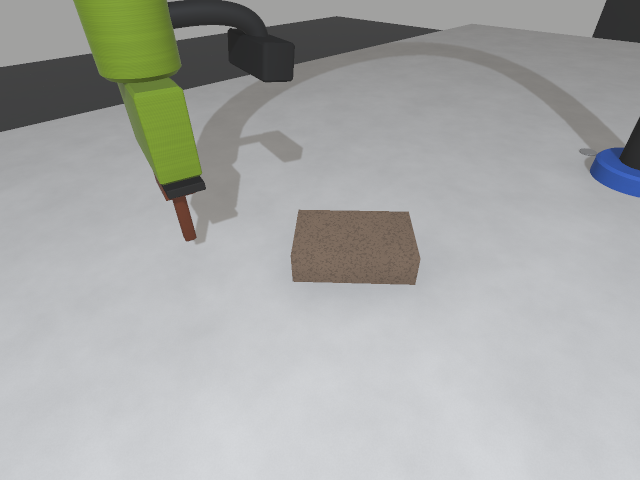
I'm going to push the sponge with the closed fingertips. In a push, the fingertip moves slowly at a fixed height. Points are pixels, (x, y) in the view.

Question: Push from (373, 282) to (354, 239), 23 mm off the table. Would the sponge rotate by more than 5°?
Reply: No
